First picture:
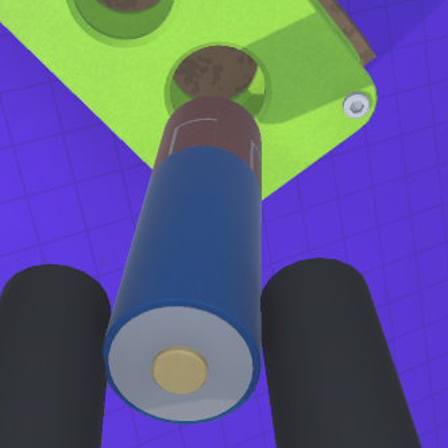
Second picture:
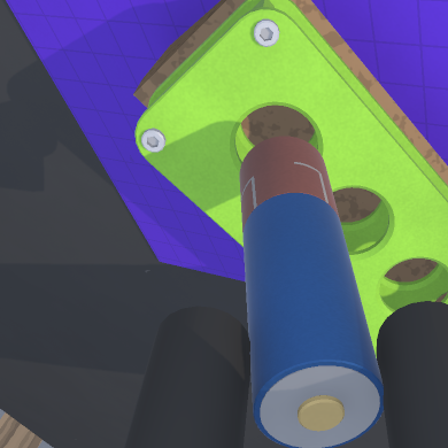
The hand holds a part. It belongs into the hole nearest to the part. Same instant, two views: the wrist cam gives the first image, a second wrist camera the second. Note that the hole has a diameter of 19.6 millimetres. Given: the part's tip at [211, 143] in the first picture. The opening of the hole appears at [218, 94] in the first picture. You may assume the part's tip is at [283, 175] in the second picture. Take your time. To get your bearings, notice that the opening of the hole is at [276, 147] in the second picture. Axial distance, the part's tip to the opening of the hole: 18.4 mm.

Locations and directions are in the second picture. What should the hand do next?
Swing the part's rear end 6 deg left and 3 deg to the near side, pivoting on its leading end. Move the part 1.9 mm left and 1.9 mm to the far side. Then slide it straight in.
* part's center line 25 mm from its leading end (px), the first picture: [203, 205]
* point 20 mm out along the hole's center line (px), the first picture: [223, 138]
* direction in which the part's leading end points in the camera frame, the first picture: [0.07, -0.51, 0.86]
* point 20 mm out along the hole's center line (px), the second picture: [273, 186]
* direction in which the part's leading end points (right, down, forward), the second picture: [-0.12, -0.63, 0.77]
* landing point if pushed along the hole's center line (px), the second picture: [284, 140]
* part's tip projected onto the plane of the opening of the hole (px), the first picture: [208, 102]
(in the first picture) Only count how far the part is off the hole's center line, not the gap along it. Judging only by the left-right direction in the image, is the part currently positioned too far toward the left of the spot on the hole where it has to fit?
Yes
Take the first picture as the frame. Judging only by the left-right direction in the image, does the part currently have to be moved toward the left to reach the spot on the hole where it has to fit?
No
